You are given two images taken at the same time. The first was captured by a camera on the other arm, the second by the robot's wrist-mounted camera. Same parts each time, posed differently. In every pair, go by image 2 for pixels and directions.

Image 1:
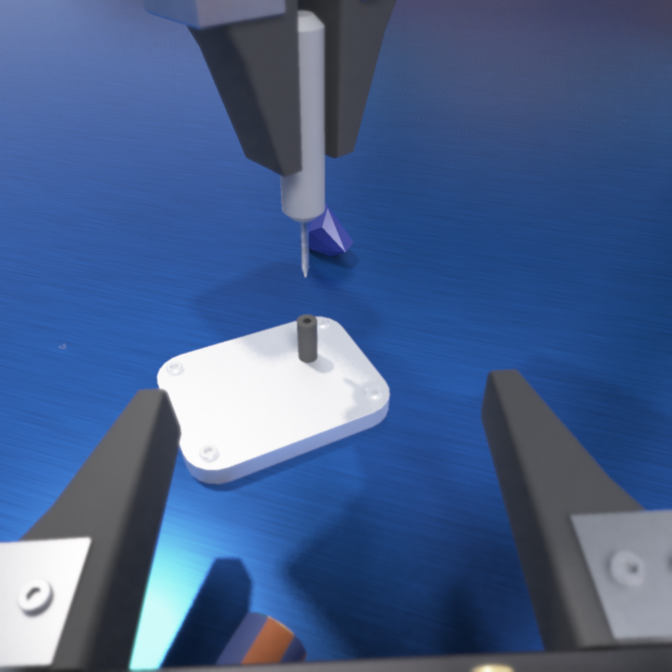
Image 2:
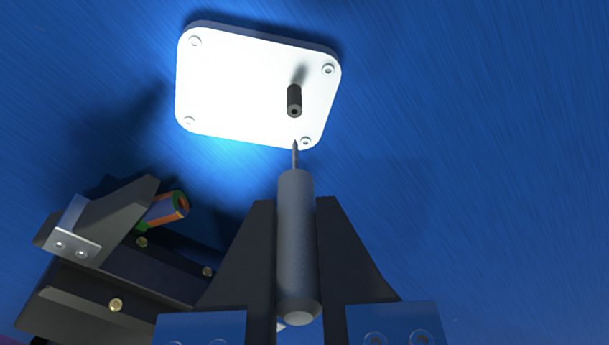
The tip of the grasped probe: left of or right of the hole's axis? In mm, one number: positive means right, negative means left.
0.0

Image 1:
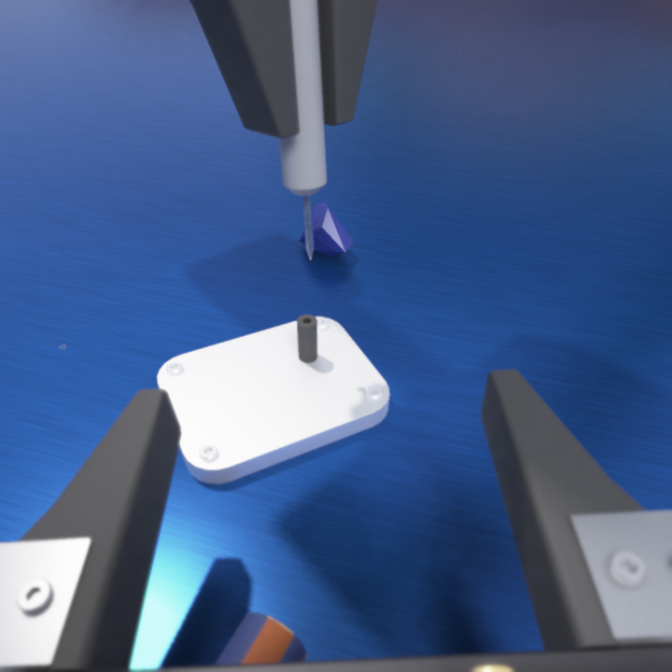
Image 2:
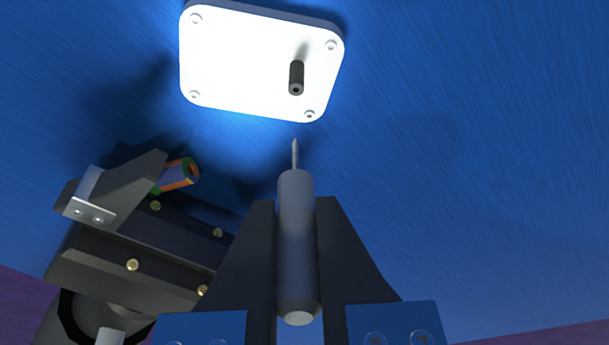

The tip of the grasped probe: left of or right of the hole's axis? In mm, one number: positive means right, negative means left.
0.3

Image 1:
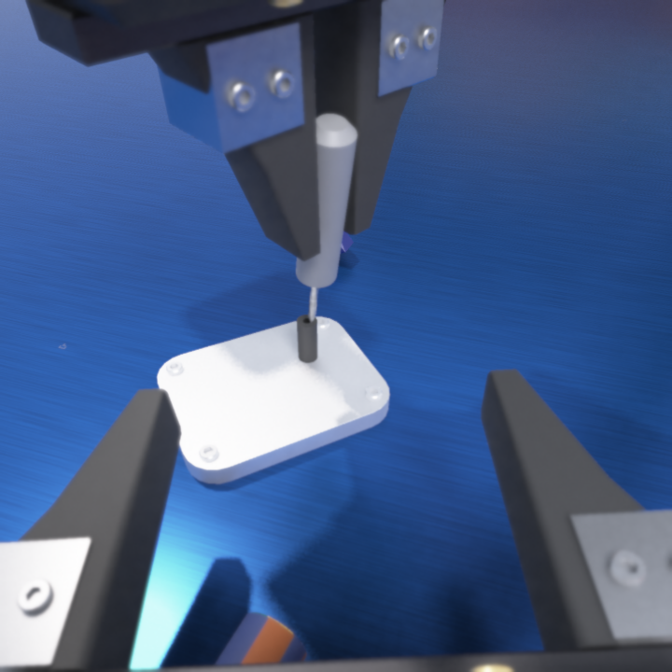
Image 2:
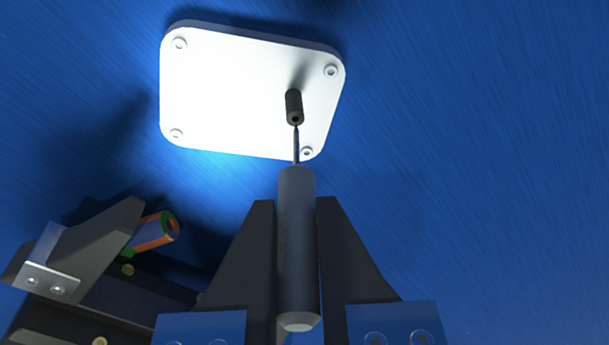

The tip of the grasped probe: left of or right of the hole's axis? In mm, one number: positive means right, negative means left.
0.1
